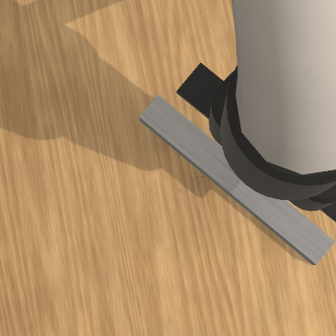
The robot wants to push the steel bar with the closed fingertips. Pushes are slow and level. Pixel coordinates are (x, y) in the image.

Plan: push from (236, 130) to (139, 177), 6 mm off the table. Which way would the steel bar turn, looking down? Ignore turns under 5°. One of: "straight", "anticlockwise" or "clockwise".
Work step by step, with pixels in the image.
In the image, it goes mostly left.
The center of mass is at (235, 180).
The push's line passes above the center of mass.
Pushing left, above the center of mass, turns it counterclockwise.
Answer: anticlockwise
